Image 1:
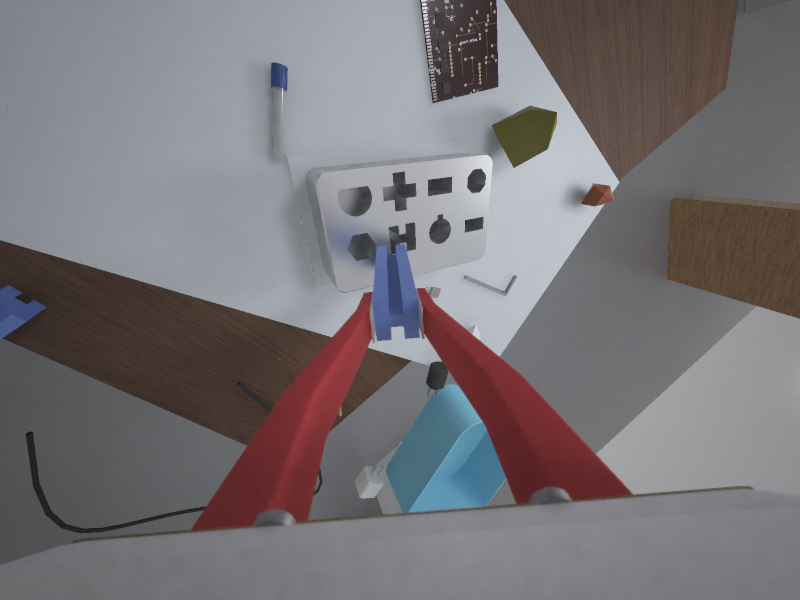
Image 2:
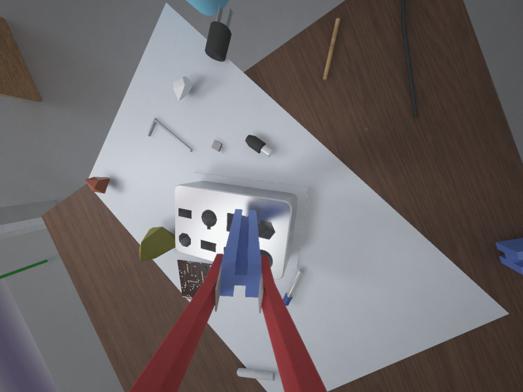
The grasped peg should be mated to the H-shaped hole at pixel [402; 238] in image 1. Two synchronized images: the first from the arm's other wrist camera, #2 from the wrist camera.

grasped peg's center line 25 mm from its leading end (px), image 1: (392, 270)

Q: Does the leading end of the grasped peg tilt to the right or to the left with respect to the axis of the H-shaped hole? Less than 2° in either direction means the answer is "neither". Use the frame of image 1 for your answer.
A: right

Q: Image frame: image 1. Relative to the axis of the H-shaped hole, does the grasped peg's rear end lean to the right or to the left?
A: left
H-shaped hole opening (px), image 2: (235, 223)
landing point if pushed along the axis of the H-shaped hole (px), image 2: (248, 216)
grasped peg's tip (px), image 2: (245, 219)
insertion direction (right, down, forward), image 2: [0.32, -0.17, 0.93]

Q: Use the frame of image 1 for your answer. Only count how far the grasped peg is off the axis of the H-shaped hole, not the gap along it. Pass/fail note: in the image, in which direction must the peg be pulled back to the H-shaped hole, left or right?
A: Right
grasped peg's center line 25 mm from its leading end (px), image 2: (244, 229)
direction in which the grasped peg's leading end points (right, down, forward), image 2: [-0.04, -0.24, 0.97]
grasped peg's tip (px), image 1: (391, 258)
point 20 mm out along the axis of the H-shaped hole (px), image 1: (414, 245)

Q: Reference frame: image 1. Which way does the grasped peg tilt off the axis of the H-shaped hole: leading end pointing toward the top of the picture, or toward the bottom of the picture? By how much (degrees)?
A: 0°
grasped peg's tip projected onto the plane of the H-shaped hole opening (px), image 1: (387, 255)
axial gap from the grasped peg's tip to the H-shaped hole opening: 9 mm
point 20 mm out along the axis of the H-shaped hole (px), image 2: (227, 230)

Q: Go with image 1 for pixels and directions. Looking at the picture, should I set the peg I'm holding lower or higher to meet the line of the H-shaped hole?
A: higher

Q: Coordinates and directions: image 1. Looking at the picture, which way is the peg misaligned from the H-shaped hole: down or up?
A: Down
